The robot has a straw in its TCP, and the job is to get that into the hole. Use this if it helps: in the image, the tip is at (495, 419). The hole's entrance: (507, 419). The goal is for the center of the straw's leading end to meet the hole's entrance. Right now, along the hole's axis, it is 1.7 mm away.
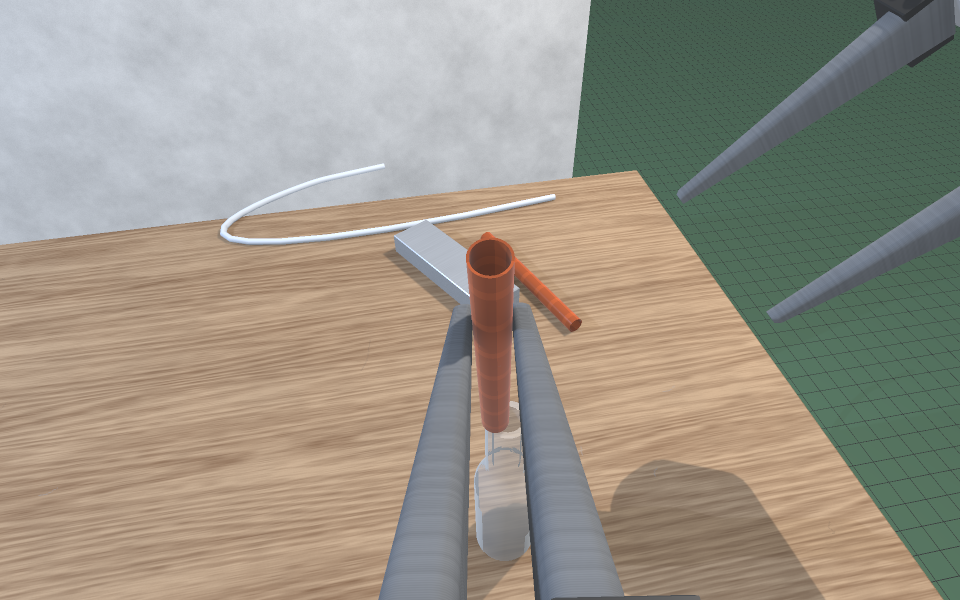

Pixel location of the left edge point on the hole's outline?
(491, 418)
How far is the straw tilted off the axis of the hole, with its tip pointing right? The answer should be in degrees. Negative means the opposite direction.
0
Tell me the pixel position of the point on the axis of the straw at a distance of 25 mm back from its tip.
(494, 397)
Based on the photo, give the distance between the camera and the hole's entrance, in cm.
23.4 cm
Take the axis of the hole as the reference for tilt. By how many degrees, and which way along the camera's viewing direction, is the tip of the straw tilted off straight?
17° away from the camera
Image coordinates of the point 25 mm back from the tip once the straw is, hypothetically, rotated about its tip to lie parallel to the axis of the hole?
(495, 378)
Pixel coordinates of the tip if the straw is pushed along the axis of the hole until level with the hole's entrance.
(495, 421)
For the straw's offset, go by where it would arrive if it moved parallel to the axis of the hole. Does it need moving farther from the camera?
Yes.
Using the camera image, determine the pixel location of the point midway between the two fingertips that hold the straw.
(491, 310)
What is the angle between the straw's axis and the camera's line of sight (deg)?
18
